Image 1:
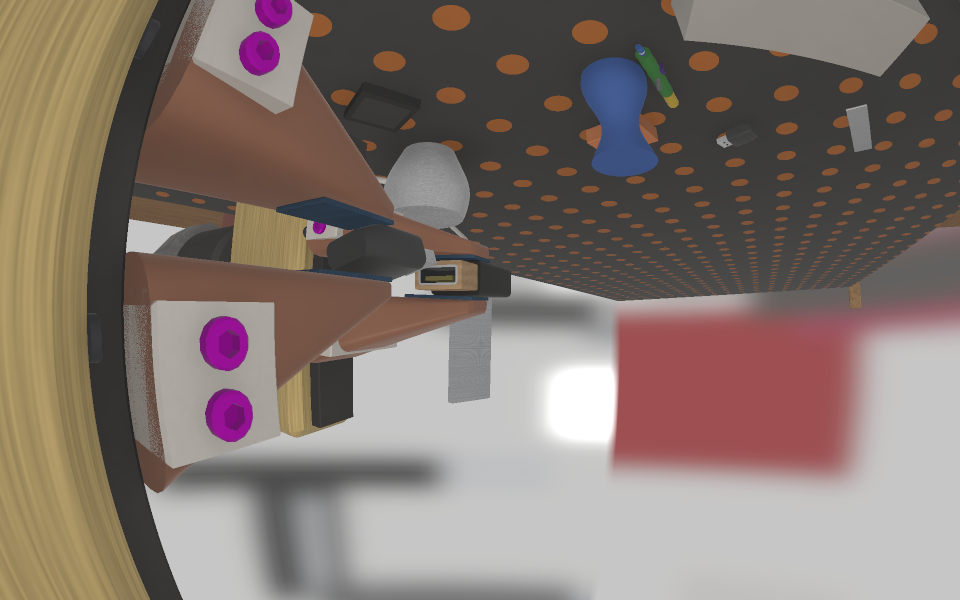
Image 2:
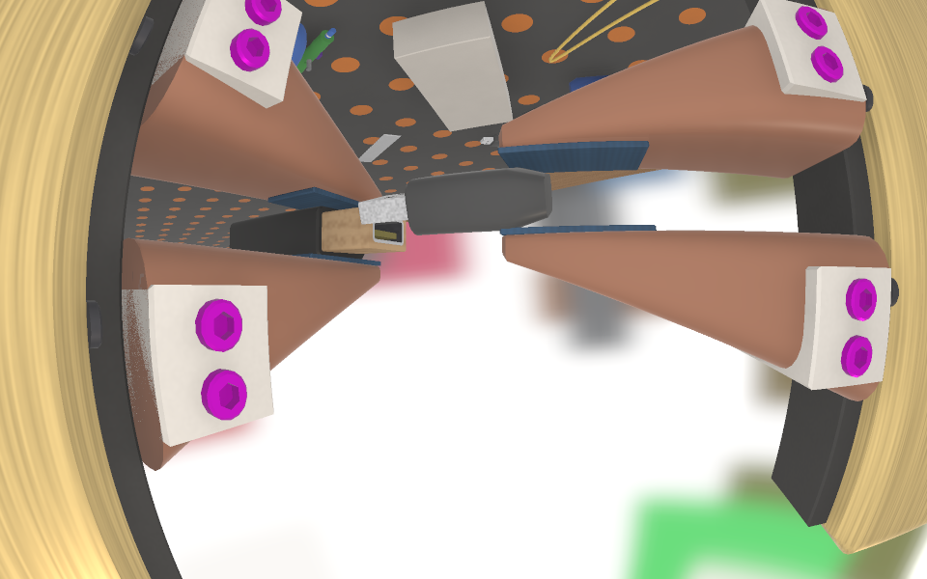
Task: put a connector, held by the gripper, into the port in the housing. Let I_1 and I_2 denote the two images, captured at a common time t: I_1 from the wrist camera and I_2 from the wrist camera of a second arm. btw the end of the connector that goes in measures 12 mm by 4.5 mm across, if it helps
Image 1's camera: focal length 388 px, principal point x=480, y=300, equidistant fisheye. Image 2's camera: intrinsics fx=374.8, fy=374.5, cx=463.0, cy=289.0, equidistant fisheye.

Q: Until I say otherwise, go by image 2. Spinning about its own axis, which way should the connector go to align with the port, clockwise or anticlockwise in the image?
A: It should go clockwise.
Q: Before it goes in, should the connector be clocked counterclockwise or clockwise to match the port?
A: clockwise
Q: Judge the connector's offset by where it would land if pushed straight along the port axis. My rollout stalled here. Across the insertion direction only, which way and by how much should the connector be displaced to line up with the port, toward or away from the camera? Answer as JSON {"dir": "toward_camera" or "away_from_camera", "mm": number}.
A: {"dir": "away_from_camera", "mm": 5.7}
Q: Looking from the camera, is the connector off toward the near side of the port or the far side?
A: Near side
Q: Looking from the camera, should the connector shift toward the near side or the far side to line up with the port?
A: Far side
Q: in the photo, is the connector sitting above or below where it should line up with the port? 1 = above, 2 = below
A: 1
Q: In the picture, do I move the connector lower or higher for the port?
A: Move it lower in the picture.
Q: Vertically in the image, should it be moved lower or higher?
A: Lower
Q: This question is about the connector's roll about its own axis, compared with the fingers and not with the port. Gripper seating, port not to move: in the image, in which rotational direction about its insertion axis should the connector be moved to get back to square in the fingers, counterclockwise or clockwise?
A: Clockwise
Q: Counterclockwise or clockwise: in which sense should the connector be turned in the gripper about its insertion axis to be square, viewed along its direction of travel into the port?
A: Clockwise
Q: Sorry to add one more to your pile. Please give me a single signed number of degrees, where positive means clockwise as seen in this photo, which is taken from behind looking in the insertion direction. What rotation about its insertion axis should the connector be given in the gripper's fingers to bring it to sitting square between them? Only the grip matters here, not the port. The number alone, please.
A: 17.3
